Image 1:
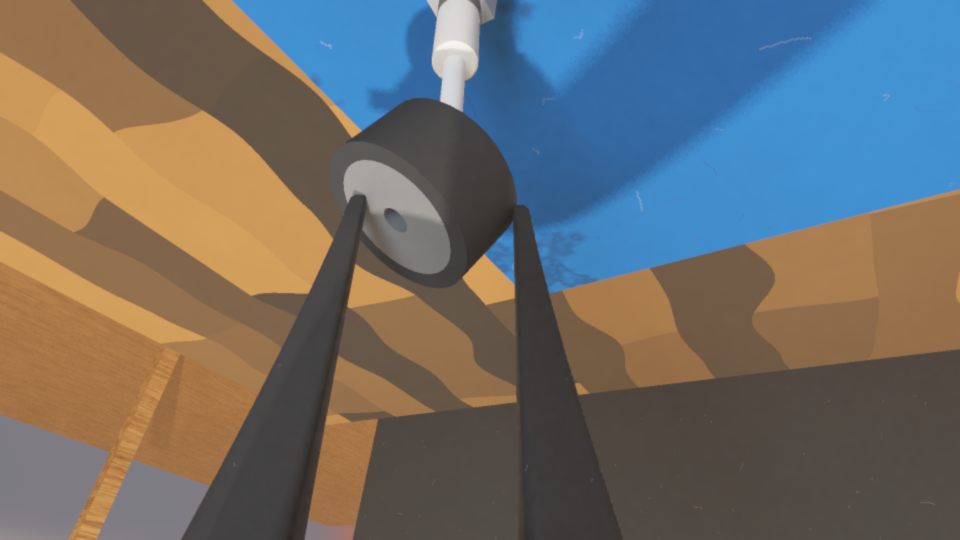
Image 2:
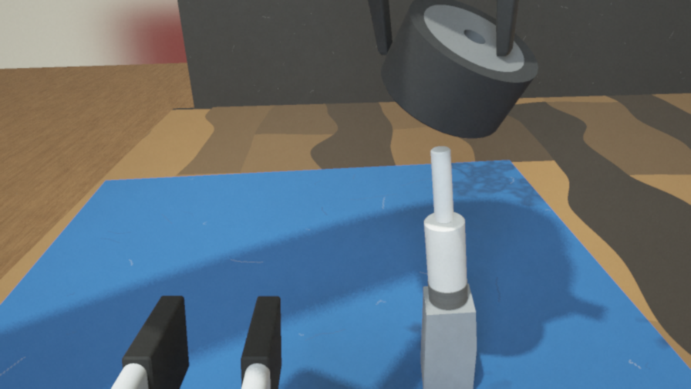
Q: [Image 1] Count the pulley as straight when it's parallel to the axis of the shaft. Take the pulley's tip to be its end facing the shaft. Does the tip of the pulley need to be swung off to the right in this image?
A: No.
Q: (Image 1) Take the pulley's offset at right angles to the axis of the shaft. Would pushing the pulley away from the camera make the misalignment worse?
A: Yes
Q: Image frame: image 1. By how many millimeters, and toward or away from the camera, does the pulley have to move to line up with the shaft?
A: 3.7 mm toward the camera.
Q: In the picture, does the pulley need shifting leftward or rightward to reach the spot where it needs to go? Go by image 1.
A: It needs shifting leftward.
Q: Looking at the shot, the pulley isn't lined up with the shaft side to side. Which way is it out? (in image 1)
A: Right
